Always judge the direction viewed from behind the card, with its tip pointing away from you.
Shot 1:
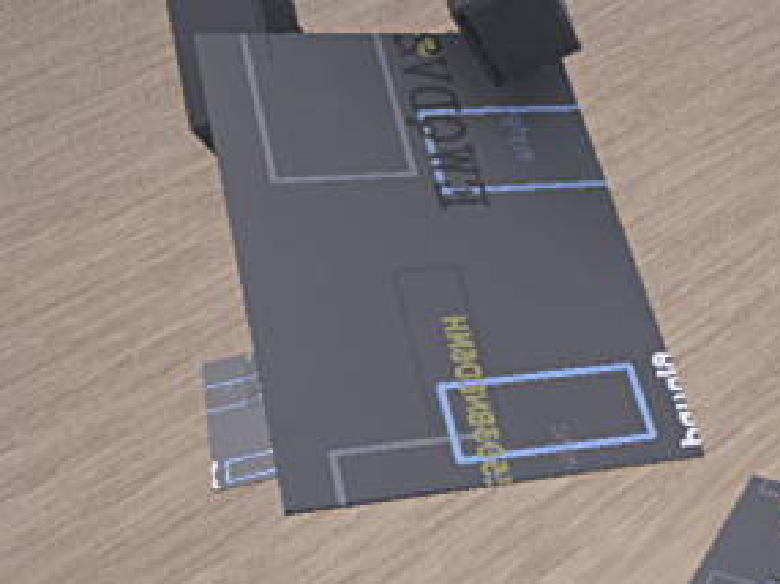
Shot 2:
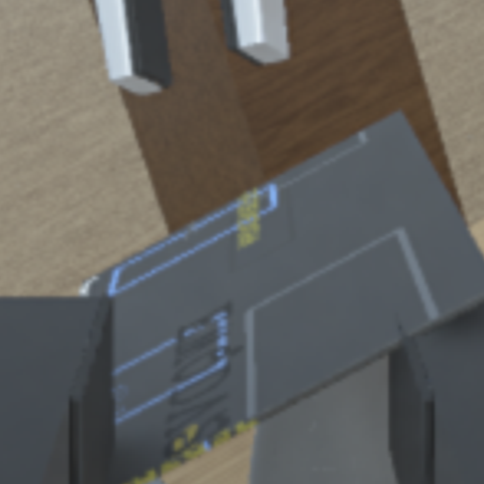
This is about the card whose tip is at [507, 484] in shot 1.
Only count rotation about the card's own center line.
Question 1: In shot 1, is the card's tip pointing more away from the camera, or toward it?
toward
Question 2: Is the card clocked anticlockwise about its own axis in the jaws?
yes
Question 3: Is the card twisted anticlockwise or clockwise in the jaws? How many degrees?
28° anticlockwise
